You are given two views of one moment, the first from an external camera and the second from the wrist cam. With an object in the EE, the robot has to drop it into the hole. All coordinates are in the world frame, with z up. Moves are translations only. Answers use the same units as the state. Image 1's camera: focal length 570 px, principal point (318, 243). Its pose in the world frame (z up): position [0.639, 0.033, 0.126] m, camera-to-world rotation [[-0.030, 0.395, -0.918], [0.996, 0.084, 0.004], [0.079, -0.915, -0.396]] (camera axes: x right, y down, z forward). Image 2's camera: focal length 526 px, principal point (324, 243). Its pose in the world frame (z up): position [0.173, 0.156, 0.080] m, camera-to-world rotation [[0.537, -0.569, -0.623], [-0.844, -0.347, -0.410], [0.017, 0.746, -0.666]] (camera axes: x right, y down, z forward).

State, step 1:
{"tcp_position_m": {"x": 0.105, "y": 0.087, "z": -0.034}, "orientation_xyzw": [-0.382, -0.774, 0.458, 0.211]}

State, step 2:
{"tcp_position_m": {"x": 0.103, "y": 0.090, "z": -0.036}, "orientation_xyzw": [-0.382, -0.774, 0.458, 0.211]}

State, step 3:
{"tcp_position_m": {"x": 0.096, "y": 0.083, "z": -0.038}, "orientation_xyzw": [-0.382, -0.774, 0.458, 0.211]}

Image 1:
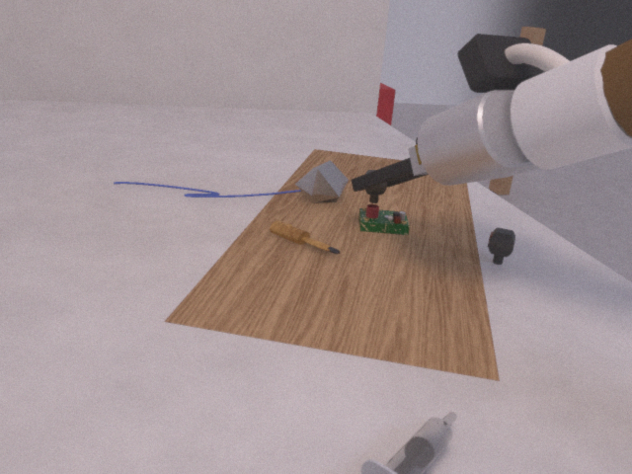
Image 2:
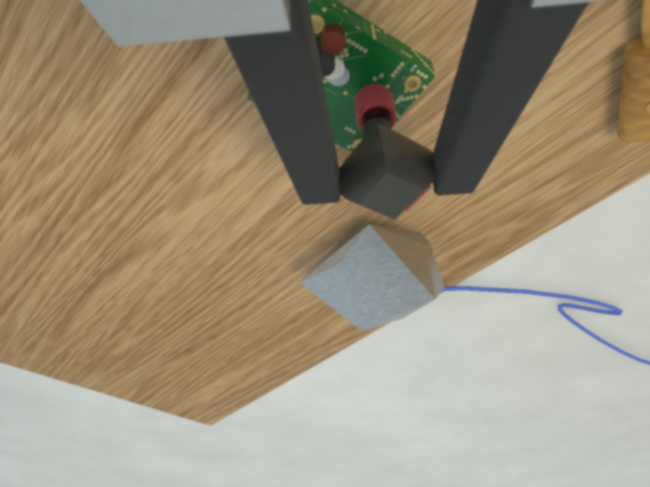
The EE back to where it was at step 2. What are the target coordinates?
{"x": 0.103, "y": 0.090, "z": -0.036}
